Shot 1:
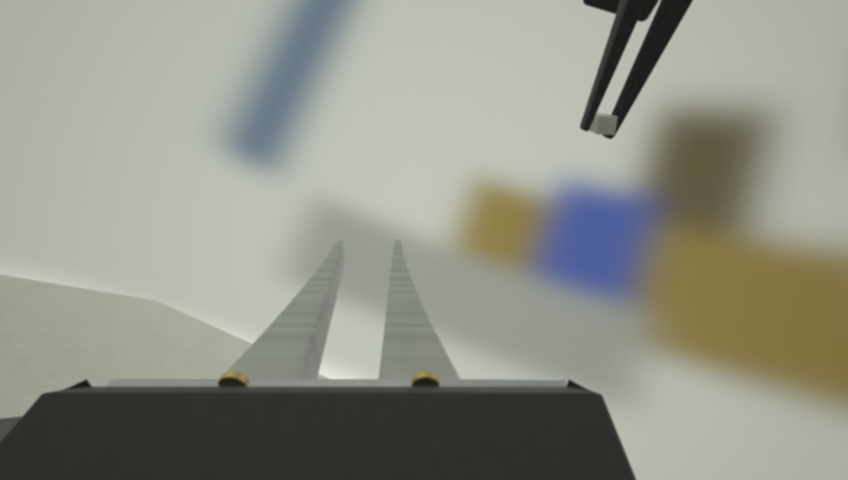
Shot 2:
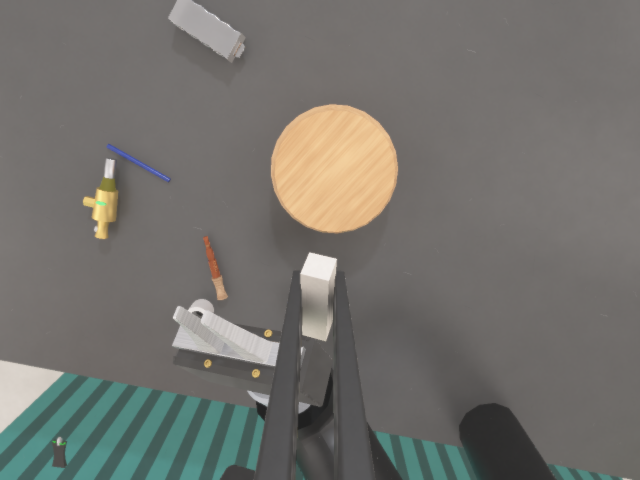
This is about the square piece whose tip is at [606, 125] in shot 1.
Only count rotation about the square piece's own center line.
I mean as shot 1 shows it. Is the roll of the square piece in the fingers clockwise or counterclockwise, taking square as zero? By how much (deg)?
16° counterclockwise
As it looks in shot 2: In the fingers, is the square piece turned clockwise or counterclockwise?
Clockwise
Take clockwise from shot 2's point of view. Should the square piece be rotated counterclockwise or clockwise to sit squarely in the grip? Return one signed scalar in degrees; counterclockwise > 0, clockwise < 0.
16
